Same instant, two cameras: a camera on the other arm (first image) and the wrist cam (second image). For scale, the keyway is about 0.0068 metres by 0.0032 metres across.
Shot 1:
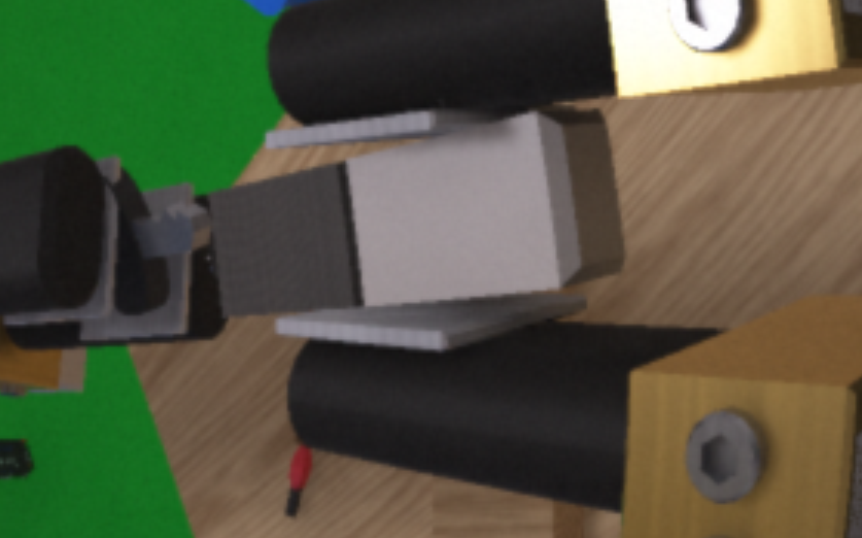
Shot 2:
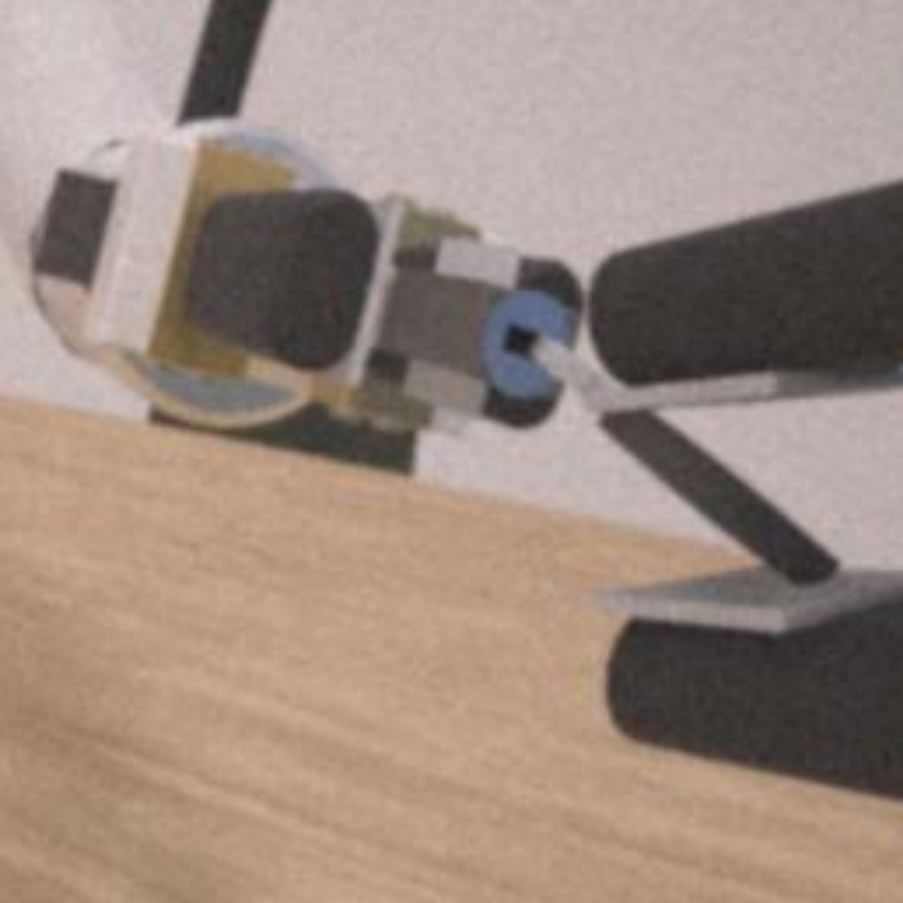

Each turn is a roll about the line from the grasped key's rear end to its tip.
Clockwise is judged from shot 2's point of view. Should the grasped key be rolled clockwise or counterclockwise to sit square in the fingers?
Counterclockwise
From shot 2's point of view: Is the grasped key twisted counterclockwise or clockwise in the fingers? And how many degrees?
30° clockwise
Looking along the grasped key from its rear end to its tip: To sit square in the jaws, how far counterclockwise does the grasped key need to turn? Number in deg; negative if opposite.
+30
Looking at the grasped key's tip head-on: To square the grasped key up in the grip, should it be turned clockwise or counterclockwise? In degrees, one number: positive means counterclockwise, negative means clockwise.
-30
